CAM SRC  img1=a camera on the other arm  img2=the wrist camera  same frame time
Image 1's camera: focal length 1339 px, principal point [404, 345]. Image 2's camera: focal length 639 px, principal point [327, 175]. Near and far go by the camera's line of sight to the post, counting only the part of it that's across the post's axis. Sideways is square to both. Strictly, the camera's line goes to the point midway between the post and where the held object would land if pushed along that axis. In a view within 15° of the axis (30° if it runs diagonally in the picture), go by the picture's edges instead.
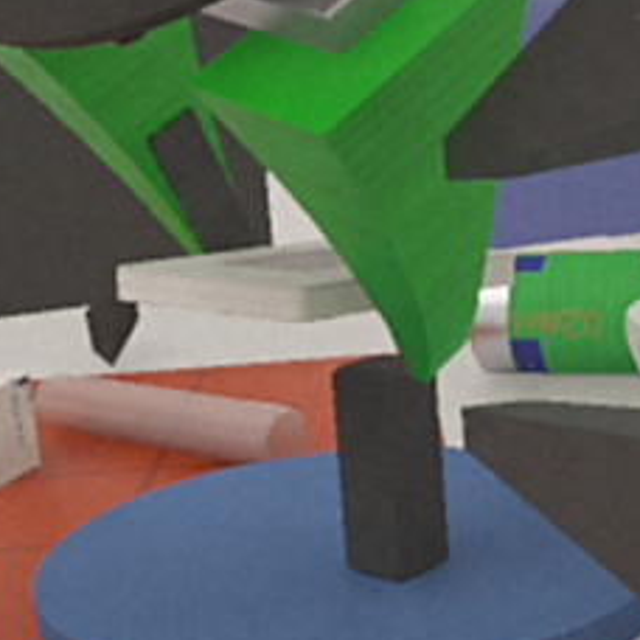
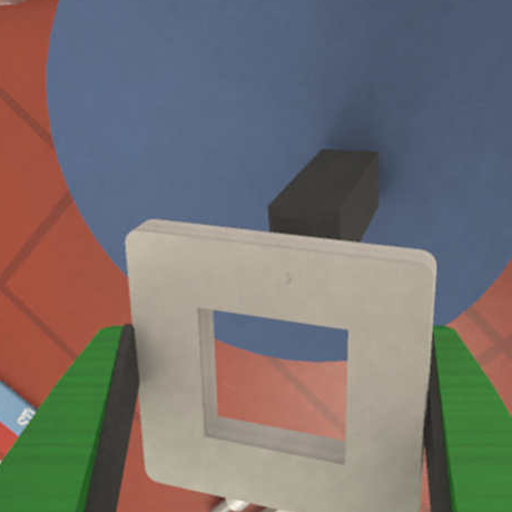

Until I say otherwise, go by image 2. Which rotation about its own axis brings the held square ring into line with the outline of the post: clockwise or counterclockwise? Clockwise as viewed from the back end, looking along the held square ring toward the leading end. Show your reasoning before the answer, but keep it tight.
Across its leading end, its midline runs from [152, 345] to [428, 391]
Matched to the post, that would run from [152, 349] to [428, 387]
So it's rolled about 2° clockwise
=> counterclockwise

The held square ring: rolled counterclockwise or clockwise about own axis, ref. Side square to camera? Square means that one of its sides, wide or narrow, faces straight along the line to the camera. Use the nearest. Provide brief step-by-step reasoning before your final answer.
Across its leading end, its midline runs from [152, 345] to [428, 391]
Square to the camera, that would run from [160, 293] to [409, 444]
So it's rolled about 26° counterclockwise
=> counterclockwise

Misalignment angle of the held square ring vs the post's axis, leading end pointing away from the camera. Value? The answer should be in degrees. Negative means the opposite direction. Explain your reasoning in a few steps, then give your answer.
Leading end at [282, 367]
10 mm back along its center line: [262, 403]
If it were straight, that would be at [261, 405]
The difference has a component of 1.8 px closer to the camera
At about 4.91 px/mm, that's 1.8 / 4.91 = 0.4 mm
Its back end leans asin(0.4 / 10) = 2° that way, so its leading end points farther from the camera
=> 2

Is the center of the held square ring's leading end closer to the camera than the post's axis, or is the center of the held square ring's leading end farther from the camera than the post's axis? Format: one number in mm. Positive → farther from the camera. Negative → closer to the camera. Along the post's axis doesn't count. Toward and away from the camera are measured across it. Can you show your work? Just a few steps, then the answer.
Image 2: leading end at [282, 367], post at [302, 245]
Image 1: leading end at [316, 291], post at [383, 361]
Let g be the gap along the axis, d the offset away from image 2's camera, and s the offset to the right in image 2
s ≈ 8.3 mm
In image 2 it looks 18.7 mm out along the axis: 0.51 g + 0.86 d - 0.06 s = 18.7
In image 1 it looks 12.8 mm out along the axis: 0.98 g - 0.06 d - 0.21 s = 12.8
Solving: g = 15.6 mm, d = 13.0 mm
=> 13.0
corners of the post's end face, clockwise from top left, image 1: [340, 364], [382, 352], [425, 358], [384, 370]
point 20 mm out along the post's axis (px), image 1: [375, 252]
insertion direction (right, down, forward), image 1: [0.07, 0.98, 0.20]
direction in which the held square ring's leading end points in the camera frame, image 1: [0.04, 0.98, 0.18]
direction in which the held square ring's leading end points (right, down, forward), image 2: [0.26, -0.28, 0.92]
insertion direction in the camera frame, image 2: [0.26, -0.32, 0.91]
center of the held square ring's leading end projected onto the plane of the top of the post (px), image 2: [308, 319]
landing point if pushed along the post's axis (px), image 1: [324, 379]

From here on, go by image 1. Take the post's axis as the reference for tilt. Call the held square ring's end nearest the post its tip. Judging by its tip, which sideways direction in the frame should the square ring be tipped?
Right

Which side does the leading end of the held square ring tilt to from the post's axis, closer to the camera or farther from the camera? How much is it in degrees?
closer, 1°

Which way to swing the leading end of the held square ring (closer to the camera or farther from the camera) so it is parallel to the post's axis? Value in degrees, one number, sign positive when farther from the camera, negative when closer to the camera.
1
